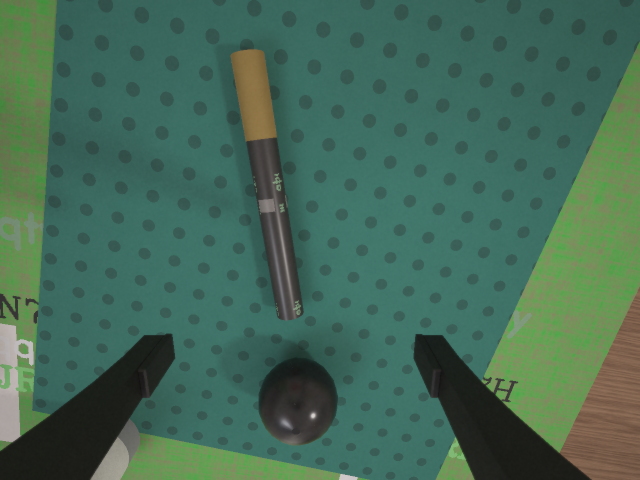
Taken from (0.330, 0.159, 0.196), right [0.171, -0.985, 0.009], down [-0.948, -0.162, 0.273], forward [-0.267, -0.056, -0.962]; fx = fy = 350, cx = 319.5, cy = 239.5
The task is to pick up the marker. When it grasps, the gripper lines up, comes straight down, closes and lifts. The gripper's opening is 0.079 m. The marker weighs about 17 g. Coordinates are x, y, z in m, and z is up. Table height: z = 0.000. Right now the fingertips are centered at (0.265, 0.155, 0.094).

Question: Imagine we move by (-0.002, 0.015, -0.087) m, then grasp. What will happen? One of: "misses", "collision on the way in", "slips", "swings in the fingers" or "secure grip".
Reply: secure grip
